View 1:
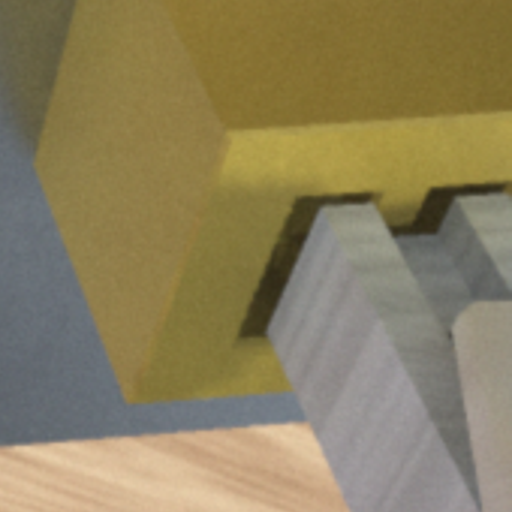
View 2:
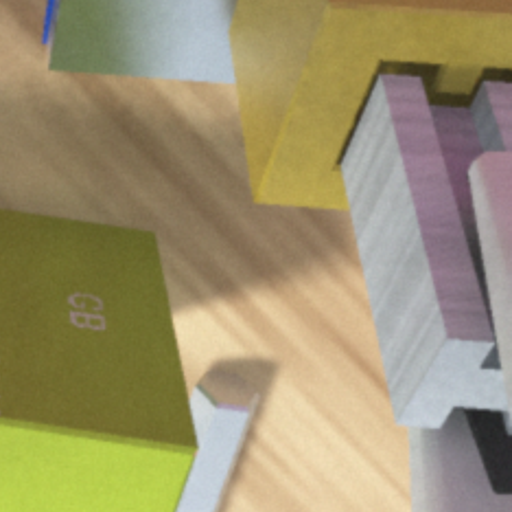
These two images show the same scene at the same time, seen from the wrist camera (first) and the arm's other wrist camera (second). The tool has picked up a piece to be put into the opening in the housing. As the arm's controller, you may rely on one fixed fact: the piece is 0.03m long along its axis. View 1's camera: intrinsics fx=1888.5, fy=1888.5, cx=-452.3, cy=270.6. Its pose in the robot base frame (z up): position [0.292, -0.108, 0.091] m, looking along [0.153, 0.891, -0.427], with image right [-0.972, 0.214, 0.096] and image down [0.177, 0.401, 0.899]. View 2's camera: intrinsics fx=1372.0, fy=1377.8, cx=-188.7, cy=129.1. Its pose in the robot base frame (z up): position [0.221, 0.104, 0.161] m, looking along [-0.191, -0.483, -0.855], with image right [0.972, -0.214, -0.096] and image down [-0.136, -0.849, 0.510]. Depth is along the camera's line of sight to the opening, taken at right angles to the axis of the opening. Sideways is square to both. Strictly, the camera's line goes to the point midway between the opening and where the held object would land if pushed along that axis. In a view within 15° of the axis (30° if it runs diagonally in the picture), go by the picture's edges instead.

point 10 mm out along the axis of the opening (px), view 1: [426, 374]
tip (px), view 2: [428, 126]
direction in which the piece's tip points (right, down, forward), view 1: [-0.10, -0.74, 0.67]
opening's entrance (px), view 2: [437, 123]
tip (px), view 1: [382, 265]
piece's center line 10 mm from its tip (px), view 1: [440, 372]
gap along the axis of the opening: 0.2 mm
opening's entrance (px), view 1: [369, 267]

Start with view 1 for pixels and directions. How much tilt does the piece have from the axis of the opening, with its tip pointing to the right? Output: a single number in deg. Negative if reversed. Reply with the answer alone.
0.2

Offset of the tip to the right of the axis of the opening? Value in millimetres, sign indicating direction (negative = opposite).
0.8

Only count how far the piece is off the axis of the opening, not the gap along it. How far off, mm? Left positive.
-0.8 mm
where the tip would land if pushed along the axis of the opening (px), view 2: [428, 125]
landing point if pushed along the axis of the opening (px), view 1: [381, 263]
